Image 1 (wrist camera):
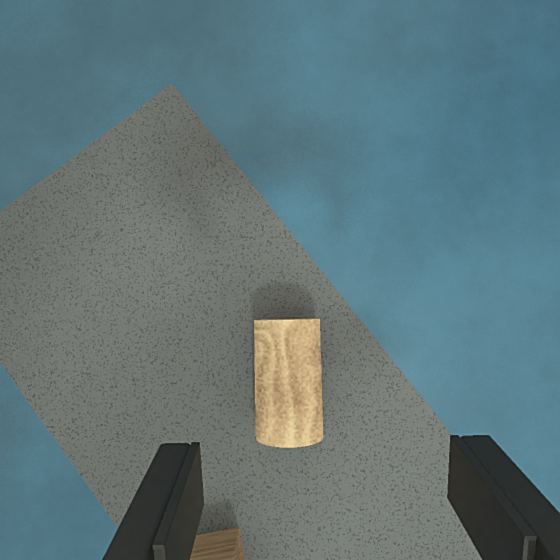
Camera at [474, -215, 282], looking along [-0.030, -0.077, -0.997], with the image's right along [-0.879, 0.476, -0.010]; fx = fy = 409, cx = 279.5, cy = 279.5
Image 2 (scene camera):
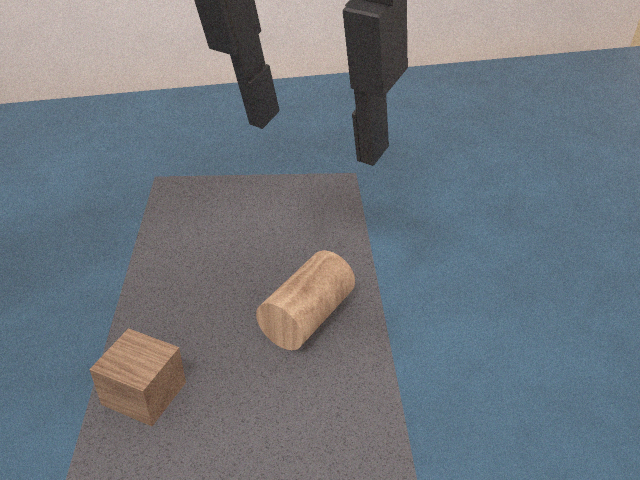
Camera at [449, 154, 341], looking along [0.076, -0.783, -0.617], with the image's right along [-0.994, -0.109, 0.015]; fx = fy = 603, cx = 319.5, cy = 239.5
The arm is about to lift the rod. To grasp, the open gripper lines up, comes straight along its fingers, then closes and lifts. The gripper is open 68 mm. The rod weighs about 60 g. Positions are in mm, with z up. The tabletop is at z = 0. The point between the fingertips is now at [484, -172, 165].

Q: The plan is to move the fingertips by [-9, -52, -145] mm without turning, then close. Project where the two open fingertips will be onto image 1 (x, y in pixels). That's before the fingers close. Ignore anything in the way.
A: [222, 304] and [328, 301]

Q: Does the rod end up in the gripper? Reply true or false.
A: false
